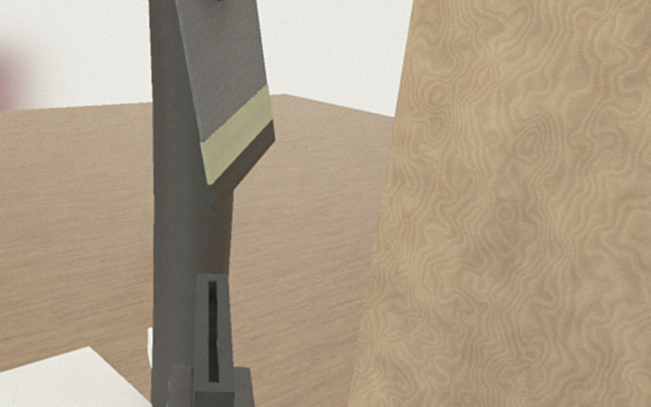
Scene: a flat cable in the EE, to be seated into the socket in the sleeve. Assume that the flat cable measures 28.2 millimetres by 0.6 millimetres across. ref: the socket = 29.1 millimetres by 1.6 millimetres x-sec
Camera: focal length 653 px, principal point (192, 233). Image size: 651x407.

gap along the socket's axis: 26 mm
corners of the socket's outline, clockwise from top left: (208, 280), (216, 280), (219, 381), (208, 381)
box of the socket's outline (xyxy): [208, 280, 219, 381]
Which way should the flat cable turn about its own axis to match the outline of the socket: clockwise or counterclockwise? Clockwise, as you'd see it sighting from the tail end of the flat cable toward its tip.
counterclockwise
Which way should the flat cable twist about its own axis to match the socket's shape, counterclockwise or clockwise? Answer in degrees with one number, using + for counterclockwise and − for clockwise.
22
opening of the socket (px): (213, 324)
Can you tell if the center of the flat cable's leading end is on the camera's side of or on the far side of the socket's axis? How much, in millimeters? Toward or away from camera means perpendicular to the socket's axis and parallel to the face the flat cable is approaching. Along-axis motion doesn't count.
far side, 4 mm
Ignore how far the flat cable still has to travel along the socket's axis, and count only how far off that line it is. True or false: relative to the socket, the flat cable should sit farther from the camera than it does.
False
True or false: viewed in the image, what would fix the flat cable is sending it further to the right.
False
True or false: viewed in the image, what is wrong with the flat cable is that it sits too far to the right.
True
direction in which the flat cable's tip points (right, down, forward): [0.18, 0.89, 0.42]
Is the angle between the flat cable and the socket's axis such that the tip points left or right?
right
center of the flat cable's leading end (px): (247, 171)
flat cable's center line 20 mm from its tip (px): (227, 41)
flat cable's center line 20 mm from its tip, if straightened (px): (255, 39)
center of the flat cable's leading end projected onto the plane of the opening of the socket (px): (239, 312)
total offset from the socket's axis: 6 mm
